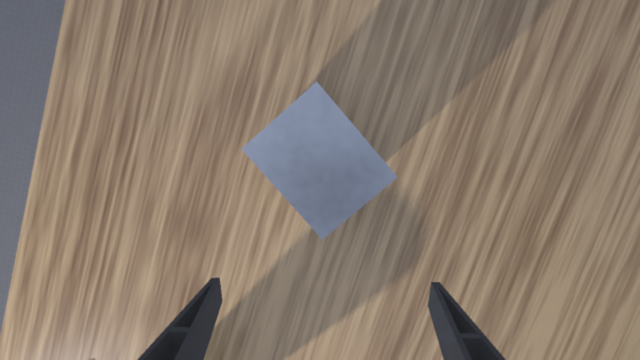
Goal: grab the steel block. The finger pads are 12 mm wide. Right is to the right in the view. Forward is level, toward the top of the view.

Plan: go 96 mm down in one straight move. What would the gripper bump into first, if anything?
Nothing
